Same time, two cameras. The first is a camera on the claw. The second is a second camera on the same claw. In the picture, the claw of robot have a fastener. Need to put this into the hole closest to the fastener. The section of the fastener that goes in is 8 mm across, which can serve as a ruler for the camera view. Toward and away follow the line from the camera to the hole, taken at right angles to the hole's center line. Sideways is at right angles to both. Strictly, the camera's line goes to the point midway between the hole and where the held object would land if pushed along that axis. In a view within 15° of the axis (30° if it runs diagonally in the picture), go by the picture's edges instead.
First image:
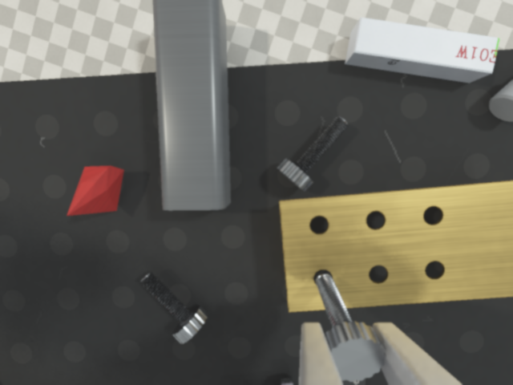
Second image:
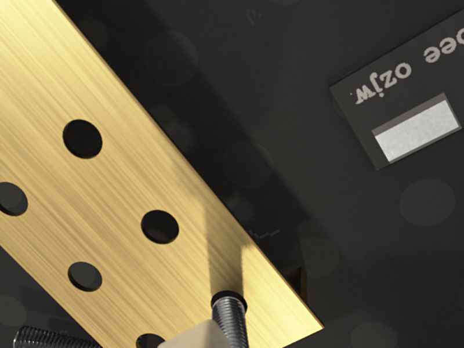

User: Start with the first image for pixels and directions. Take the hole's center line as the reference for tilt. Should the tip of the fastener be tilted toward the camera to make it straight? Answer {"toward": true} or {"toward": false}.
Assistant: {"toward": false}
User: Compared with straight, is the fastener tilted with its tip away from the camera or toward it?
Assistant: It's tilted with its tip toward the camera.
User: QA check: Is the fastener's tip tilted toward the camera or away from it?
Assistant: The tip is tilted 14° toward the camera.
